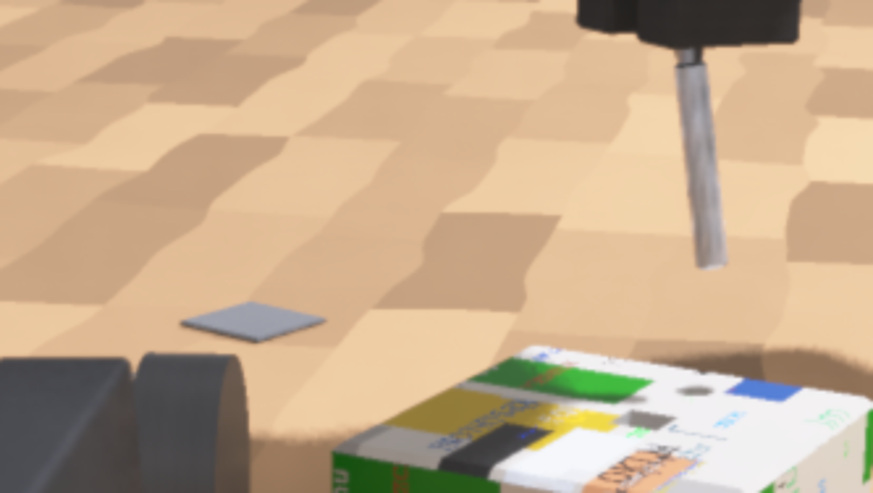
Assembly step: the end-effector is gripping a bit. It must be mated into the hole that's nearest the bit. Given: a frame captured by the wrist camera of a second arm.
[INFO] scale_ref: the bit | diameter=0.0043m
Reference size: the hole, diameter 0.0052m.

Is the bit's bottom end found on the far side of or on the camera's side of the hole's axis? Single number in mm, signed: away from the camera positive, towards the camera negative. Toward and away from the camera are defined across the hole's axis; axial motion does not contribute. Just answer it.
-3.2

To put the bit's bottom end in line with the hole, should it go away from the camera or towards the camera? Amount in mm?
3.2 mm away

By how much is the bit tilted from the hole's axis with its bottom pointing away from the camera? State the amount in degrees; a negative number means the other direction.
-5

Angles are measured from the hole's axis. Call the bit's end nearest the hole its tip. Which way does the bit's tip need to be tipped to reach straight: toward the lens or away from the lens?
Away from the lens, by 5°.

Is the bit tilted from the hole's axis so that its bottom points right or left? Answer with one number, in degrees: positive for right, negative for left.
8

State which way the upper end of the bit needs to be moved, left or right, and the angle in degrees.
Right, 8 degrees

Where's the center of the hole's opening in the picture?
(693, 389)

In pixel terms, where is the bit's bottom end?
(712, 267)

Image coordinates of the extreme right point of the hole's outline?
(713, 390)

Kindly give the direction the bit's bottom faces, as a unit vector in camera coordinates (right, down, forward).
[0.10, 0.96, 0.26]

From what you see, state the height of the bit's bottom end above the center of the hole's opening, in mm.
17.3

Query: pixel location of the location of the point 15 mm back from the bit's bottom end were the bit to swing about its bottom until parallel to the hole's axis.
(716, 150)

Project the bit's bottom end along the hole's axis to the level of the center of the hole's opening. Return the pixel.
(707, 397)

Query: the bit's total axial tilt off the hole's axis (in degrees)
10
